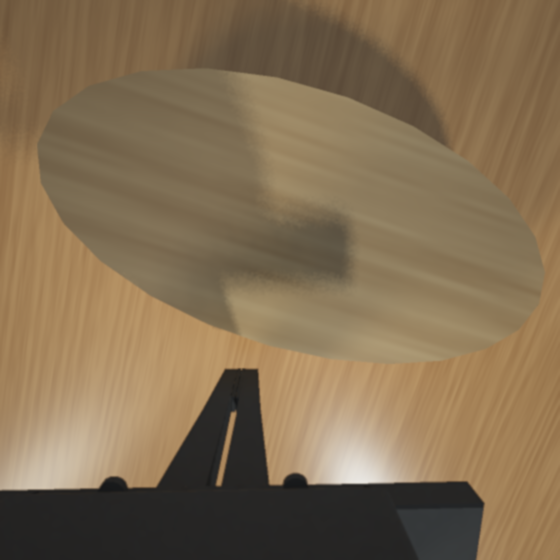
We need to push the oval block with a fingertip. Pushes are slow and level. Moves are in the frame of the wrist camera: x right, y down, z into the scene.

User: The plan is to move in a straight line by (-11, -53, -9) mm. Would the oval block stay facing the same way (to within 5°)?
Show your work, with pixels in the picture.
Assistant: The push goes from (241, 374) to (210, 246).
In the picture, it goes mostly up.
The center of mass is at (299, 230).
The push's line passes left of the center of mass.
Pushing up, left of the center of mass, turns it clockwise.
Answer: No.
